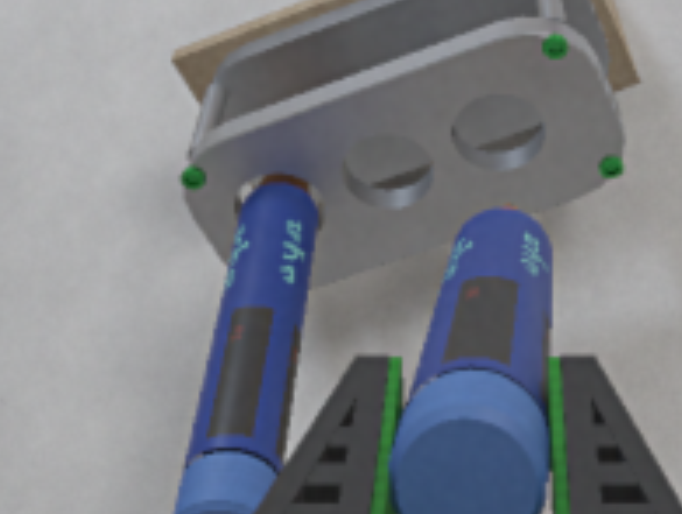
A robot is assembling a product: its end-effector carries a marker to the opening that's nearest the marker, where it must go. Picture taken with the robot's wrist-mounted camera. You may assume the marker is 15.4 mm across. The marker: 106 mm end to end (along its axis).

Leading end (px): x=510, y=207
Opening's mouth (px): x=499, y=132
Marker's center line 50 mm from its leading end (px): x=496, y=298
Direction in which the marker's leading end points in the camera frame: [0.06, -0.07, 1.00]
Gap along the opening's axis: 26 mm
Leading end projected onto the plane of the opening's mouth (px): x=505, y=122
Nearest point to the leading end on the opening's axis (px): x=503, y=218
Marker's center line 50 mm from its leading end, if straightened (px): x=524, y=432
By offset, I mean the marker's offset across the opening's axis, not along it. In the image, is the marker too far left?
No
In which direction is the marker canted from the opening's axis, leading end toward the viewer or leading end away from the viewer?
Away
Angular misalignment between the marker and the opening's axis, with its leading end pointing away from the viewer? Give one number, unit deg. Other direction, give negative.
25
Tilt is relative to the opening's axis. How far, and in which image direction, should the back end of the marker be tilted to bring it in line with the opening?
3° to the right
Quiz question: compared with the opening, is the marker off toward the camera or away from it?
Toward it
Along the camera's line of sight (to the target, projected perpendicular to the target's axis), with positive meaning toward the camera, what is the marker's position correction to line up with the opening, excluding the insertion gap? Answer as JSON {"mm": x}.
{"mm": -2}
